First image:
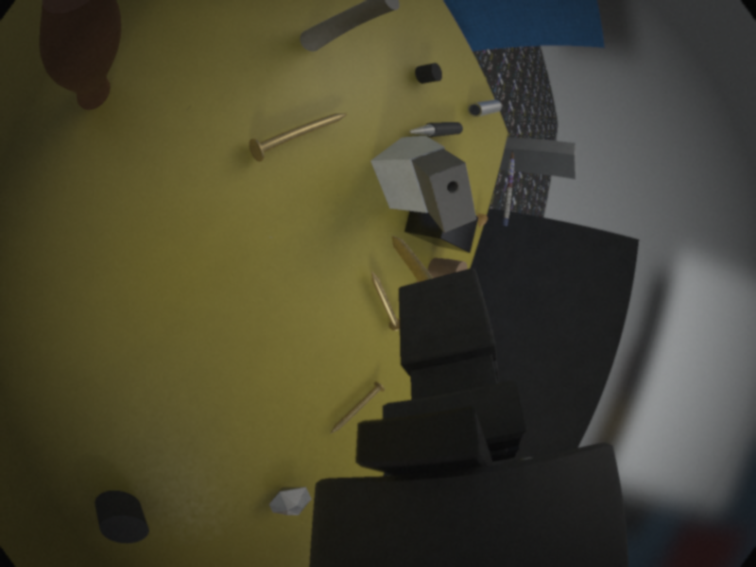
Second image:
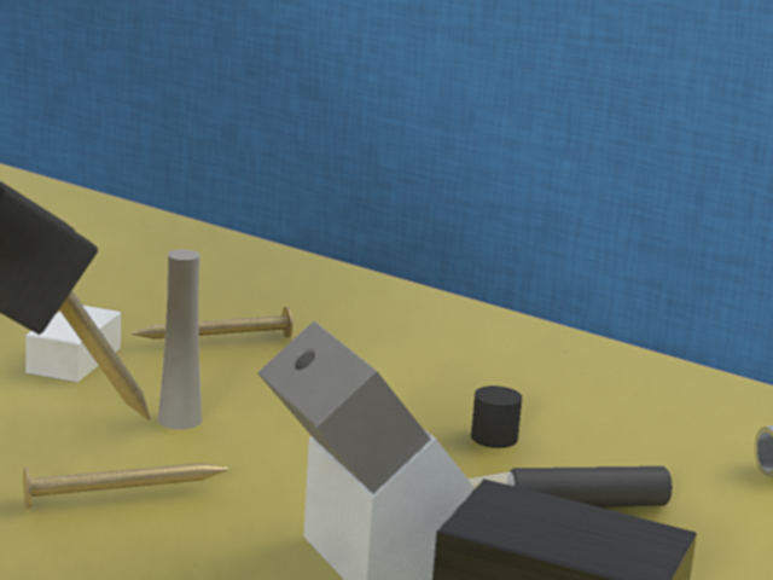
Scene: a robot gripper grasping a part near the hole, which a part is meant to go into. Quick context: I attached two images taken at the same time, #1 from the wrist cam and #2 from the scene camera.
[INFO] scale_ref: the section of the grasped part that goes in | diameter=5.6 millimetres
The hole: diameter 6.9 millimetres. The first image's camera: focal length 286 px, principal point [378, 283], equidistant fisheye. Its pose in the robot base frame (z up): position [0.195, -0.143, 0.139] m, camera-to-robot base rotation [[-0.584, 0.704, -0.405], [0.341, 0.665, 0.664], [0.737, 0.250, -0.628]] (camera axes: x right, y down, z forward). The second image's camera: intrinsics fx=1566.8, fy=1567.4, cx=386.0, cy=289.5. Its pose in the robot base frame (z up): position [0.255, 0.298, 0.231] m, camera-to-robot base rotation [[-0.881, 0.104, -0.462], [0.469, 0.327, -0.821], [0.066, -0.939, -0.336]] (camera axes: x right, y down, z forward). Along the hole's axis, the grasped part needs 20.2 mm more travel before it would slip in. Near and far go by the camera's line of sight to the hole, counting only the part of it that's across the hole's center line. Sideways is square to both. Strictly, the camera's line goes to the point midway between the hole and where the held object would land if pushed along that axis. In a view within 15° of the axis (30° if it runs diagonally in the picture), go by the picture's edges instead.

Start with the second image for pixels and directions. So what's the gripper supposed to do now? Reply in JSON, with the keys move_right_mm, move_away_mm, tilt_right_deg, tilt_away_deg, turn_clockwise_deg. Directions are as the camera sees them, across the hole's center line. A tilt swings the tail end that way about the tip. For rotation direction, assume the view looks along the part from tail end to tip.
{"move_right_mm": 42.2, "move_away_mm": 2.5, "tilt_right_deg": -7, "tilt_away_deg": 0, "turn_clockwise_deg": 0}
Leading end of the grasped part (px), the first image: [392, 236]
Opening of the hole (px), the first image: [453, 187]
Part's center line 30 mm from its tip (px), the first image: [418, 270]
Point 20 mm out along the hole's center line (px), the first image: [469, 202]
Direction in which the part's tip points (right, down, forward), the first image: [-0.31, -0.58, 0.75]
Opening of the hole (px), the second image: [303, 359]
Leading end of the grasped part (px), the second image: [149, 419]
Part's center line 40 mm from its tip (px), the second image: [72, 309]
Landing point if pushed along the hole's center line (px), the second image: [192, 464]
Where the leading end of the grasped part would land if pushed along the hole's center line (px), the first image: [383, 217]
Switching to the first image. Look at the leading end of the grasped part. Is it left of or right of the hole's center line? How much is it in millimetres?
Left, 40 mm
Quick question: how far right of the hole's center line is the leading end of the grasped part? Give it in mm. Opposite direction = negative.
-40
